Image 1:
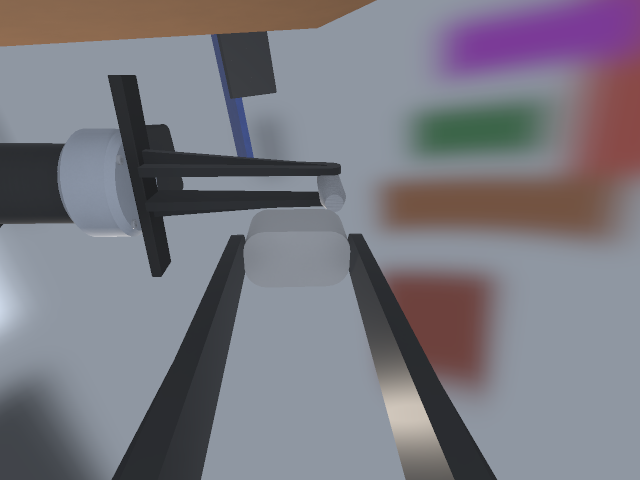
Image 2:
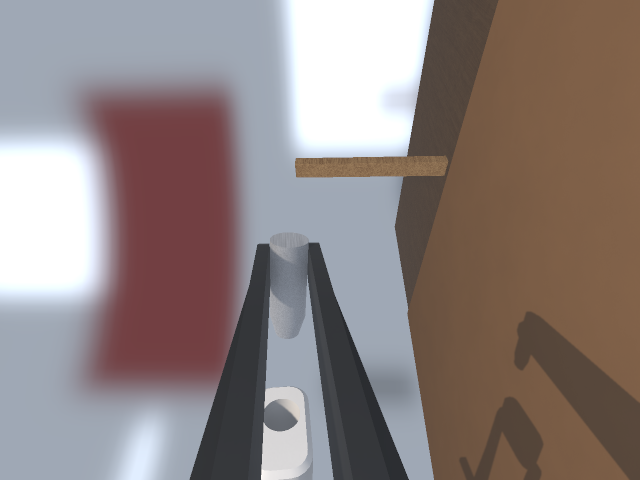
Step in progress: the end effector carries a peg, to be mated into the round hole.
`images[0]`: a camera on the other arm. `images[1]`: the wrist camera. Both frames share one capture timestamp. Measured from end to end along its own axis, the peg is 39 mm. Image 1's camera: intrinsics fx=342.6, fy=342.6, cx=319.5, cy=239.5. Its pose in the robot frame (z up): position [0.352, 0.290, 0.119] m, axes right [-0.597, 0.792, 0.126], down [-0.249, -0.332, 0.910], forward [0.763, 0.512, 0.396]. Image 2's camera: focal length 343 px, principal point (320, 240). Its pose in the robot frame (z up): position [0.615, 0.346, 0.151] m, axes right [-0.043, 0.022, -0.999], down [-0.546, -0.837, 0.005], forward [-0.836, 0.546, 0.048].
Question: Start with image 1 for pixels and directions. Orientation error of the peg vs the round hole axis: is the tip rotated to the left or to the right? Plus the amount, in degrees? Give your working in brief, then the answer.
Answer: Tip at (334, 203)
30 mm back along its center line: (329, 184)
If it were straight, that would be at (328, 186)
The difference has a component of 1.3 px to the right
At about 1.73 px/mm, that's 1.3 / 1.73 = 0.8 mm
Its rear end leans asin(0.8 / 30) = 2° that way, so its tip points to the left
Answer: Left, 2°
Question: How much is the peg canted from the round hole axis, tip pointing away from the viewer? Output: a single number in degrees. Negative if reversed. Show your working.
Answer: Tip at (334, 203)
30 mm back along its center line: (329, 184)
If it were straight, that would be at (328, 186)
The difference has a component of 1.6 px toward the viewer
At about 1.67 px/mm, that's 1.6 / 1.67 = 1.0 mm
Its rear end leans asin(1.0 / 30) = 2° that way, so its tip points away from the viewer
Answer: 2
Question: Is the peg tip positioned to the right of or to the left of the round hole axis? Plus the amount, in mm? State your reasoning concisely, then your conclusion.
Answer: Tip at (334, 203), round hole at (306, 232)
Gap along the axis ≈ 27.6 mm
Pushed straight in, it lands at (341, 225)
Its miss has a component of 36.3 px to the right
Scale that way ≈ 2.34 px/mm
Offset = 36.3 / 2.34 = 15.5 mm
Answer: Right, 15.5 mm
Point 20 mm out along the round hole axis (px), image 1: (304, 214)
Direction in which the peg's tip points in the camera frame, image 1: [0.06, 0.46, -0.88]
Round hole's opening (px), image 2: (281, 414)
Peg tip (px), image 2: (287, 331)
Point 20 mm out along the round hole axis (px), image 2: (280, 375)
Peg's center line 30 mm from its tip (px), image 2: (288, 263)
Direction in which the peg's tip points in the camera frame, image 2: [-0.05, 0.92, 0.39]
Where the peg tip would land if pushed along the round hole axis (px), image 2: (288, 383)
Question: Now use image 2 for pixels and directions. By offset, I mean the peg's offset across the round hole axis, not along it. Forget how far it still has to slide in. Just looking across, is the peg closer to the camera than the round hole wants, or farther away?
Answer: farther away
